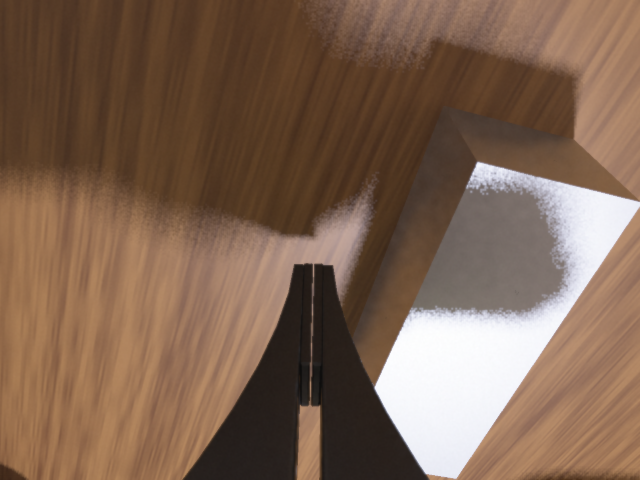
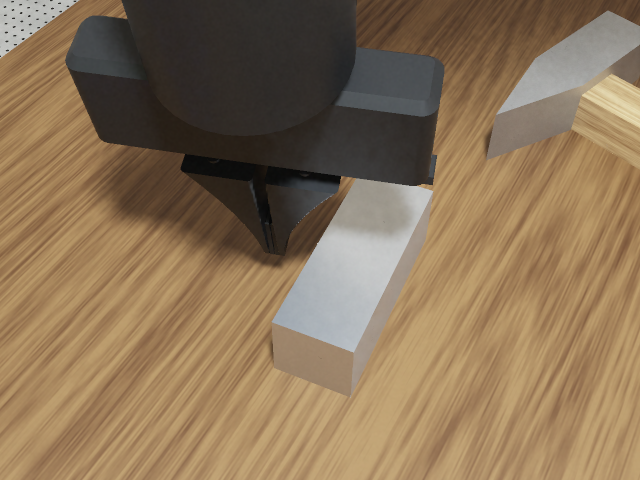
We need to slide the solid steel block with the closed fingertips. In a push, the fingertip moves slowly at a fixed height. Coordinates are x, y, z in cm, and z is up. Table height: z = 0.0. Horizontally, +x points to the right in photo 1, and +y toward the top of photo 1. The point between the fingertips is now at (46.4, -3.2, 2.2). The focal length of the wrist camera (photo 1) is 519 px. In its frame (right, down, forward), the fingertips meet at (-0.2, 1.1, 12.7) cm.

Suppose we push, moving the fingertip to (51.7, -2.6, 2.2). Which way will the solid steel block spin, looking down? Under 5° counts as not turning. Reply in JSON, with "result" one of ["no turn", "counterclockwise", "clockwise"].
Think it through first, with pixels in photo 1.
The push goes from (313, 286) to (533, 266).
In photo 1, it goes mostly right.
The center of mass is at (450, 310). Projected to the push's height, it's at (454, 323).
The push's line passes above the center of mass.
Pushing right, above the center of mass, turns it clockwise.
Answer: {"result": "clockwise"}

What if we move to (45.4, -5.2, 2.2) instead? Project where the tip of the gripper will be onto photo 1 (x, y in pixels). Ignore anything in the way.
(277, 346)

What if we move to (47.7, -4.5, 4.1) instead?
(368, 382)

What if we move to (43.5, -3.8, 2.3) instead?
(197, 307)
